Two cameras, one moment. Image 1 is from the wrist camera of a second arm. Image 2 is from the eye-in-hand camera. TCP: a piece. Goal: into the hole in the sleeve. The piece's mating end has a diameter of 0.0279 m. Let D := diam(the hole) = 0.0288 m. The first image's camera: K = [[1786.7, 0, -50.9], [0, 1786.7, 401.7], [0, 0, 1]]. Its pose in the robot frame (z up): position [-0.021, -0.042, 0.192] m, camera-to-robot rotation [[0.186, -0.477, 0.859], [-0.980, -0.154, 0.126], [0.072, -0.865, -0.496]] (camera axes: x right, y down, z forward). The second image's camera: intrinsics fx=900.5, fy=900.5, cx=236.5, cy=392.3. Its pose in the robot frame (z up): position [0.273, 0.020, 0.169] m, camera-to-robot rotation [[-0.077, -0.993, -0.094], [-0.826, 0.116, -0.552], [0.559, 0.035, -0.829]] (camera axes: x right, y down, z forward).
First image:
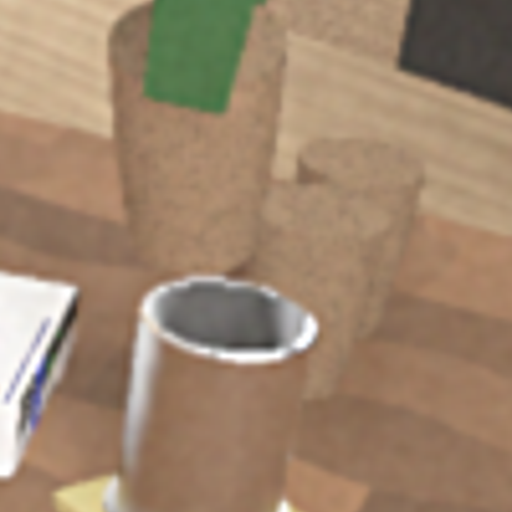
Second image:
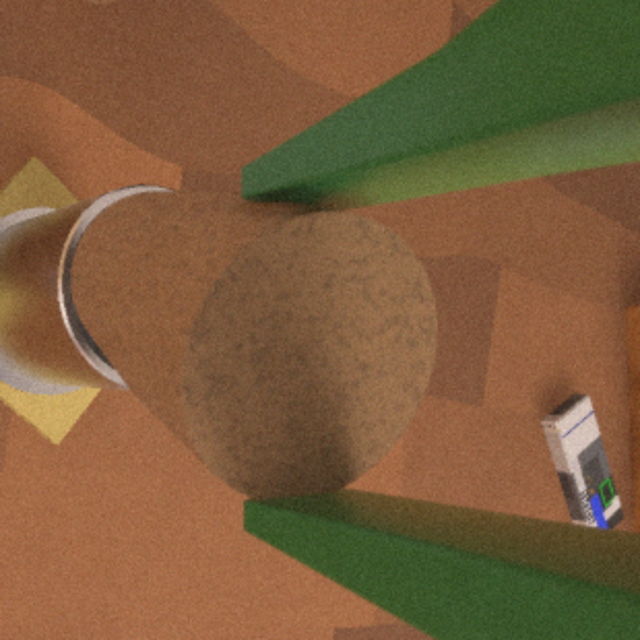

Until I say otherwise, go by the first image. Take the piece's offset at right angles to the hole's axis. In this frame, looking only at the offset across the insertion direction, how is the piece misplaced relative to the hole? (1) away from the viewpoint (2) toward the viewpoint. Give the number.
1
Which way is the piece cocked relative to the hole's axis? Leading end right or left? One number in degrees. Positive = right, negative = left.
+6
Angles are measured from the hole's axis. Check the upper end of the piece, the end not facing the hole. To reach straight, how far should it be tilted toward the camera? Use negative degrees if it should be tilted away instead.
-16°
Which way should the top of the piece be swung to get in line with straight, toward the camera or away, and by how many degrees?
Away from the camera, 16°
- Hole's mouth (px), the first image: [228, 316]
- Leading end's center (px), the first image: [193, 235]
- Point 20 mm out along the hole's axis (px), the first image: [245, 216]
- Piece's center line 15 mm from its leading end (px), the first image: [194, 168]
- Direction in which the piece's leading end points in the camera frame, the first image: [0.08, 0.72, 0.69]
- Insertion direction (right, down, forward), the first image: [-0.07, 0.87, 0.50]
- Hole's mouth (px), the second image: [156, 288]
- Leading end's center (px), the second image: [151, 276]
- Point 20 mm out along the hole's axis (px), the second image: [228, 279]
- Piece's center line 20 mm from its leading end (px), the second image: [219, 312]
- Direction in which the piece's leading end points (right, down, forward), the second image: [-0.47, -0.31, 0.82]
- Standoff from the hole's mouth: 1.4 cm
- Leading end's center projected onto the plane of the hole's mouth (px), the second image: [105, 283]
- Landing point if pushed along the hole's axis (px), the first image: [182, 307]
